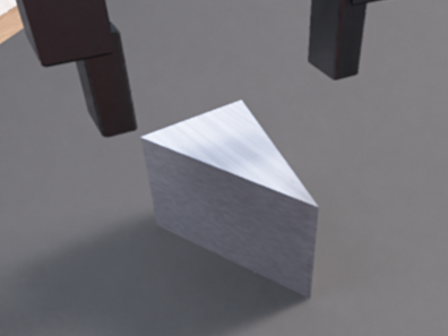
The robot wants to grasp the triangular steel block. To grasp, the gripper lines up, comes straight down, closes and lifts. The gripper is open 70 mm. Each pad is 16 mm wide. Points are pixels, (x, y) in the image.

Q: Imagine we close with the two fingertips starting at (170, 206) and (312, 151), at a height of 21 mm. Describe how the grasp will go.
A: It's held firmly, and lifts cleanly.
